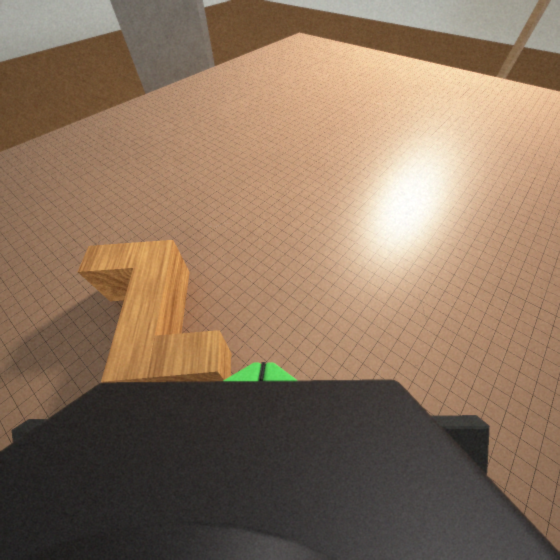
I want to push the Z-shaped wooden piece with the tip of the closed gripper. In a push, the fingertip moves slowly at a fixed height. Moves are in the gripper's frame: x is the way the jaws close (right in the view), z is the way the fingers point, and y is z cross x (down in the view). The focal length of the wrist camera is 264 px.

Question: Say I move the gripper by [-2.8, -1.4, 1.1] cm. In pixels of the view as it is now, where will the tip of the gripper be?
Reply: [211, 335]

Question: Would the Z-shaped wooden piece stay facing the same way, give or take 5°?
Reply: Yes
